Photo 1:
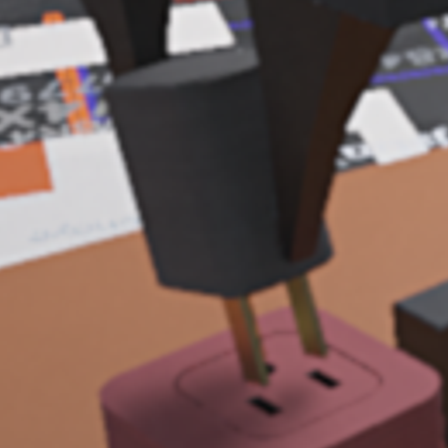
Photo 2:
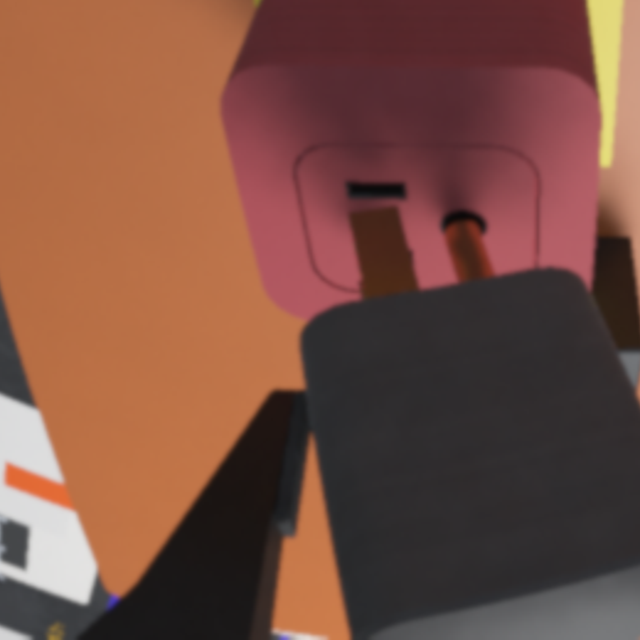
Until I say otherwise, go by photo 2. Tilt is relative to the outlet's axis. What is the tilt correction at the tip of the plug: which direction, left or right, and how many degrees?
Right, 15.1°
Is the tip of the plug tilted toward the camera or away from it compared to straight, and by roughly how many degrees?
Away from the camera, 3.1°
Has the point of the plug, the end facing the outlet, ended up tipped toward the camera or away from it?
Away from it
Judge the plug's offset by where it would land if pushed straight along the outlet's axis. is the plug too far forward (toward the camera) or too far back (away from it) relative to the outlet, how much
too far forward, 0.8 mm
